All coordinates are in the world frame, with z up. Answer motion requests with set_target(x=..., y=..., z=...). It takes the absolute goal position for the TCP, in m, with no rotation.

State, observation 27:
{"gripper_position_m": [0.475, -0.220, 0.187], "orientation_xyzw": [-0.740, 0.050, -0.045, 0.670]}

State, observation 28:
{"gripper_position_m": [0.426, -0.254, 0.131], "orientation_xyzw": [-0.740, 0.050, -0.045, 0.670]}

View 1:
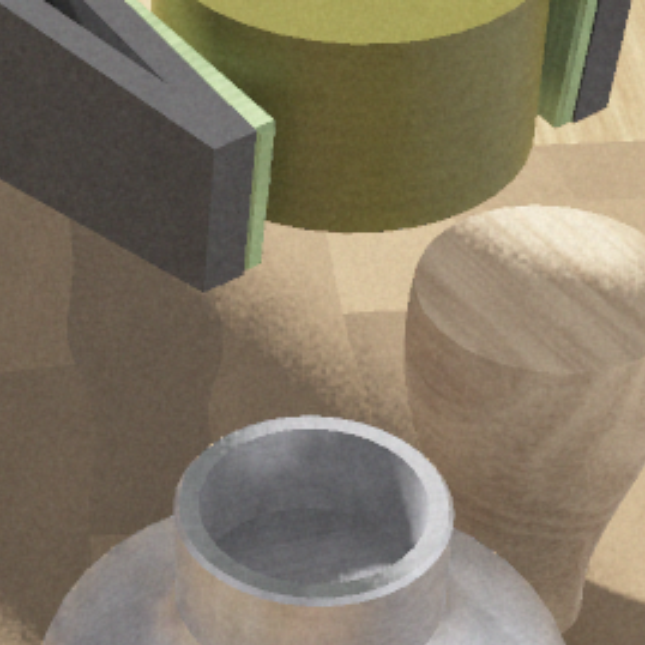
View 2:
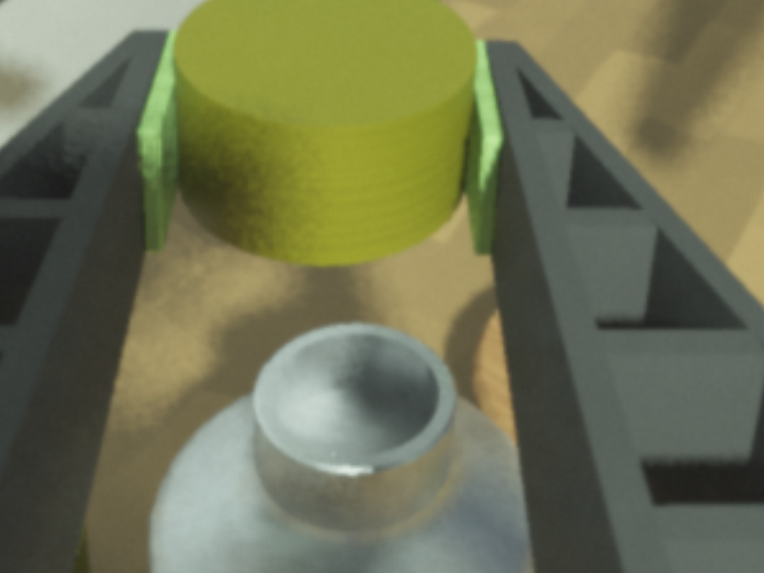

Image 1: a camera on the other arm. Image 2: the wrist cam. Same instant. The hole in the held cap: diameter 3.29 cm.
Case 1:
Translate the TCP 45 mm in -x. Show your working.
Now at [0.426, -0.254, 0.131]
Move by [-0.045, 0.000, 0.000]
x: 0.426 - 0.045 = 0.381
y: -0.254 + 0.000 = -0.254
z: 0.131 + 0.000 = 0.131
Final answer: set_target(x=0.381, y=-0.254, z=0.131)
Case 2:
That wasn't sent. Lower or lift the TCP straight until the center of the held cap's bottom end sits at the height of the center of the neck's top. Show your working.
Now at [0.426, -0.254, 0.131]
Move by [0.000, 0.000, -0.044]
x: 0.426 + 0.000 = 0.426
y: -0.254 + 0.000 = -0.254
z: 0.131 - 0.044 = 0.087
Final answer: set_target(x=0.426, y=-0.254, z=0.087)
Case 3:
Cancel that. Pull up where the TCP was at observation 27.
[0.475, -0.220, 0.187]
